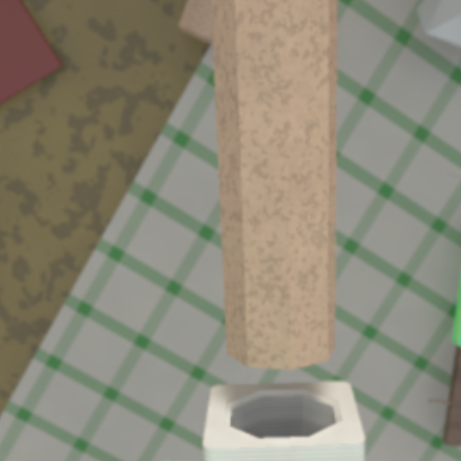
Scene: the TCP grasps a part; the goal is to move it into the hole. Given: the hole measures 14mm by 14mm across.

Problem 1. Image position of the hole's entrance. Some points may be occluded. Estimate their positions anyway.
(282, 411)
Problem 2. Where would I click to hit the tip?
(281, 349)
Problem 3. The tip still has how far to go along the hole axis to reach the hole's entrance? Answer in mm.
8 mm
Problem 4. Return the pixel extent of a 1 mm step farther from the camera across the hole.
3.1
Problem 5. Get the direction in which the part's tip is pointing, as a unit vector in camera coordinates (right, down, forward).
[-0.01, 0.94, 0.35]
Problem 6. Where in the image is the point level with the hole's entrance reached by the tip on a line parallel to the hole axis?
(282, 406)
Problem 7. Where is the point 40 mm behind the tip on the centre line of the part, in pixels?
(275, 24)
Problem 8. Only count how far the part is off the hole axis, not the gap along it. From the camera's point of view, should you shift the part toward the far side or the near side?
The near side
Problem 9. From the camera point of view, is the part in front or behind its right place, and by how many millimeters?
Behind, 2 mm
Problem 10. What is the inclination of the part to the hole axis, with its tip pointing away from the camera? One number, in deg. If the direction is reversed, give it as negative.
0
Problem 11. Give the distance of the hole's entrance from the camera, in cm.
10.6 cm
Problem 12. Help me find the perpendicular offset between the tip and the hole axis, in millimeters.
2 mm
